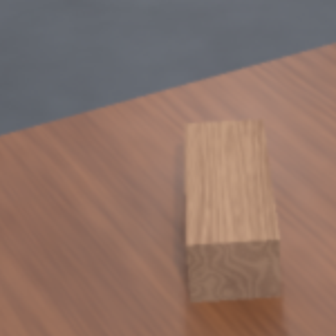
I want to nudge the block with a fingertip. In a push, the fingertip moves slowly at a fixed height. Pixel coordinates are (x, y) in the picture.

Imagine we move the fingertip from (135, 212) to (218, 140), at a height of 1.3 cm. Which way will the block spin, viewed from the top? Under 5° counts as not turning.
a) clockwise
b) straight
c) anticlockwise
a
